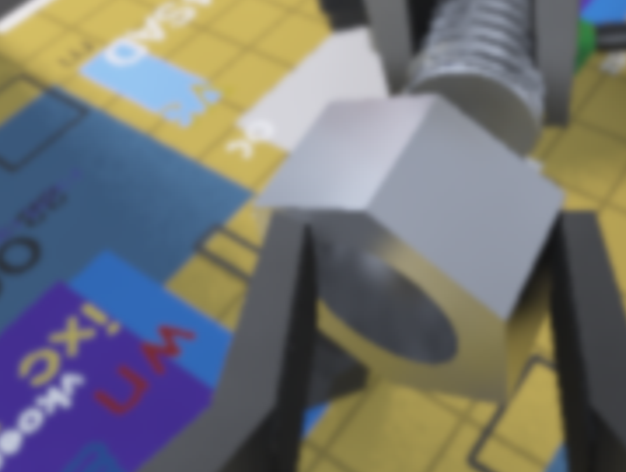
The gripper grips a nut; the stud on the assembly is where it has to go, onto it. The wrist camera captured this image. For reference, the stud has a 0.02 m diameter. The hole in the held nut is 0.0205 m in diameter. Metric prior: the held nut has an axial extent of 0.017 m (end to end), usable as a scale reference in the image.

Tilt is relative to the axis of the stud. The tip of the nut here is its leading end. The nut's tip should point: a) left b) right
a

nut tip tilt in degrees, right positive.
15

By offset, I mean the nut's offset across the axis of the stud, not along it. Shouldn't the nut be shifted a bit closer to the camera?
Yes

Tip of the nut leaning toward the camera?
Yes

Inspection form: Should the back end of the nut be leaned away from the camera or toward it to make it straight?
The back end should be leaned 11° toward the camera.

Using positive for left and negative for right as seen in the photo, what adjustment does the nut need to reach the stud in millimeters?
-1 mm

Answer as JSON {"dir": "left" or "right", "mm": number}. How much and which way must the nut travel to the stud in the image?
{"dir": "right", "mm": 1}
